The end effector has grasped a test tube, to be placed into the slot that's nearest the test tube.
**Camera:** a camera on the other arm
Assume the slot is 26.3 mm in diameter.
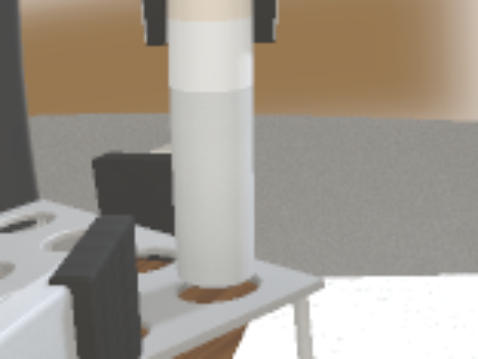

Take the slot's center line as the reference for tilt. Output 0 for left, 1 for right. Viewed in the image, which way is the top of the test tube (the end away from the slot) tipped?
1
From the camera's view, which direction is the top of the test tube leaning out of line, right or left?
Right
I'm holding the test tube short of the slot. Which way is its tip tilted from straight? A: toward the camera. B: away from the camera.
B
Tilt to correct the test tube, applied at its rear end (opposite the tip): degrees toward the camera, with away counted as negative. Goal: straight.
-4°
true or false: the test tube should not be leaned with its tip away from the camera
true
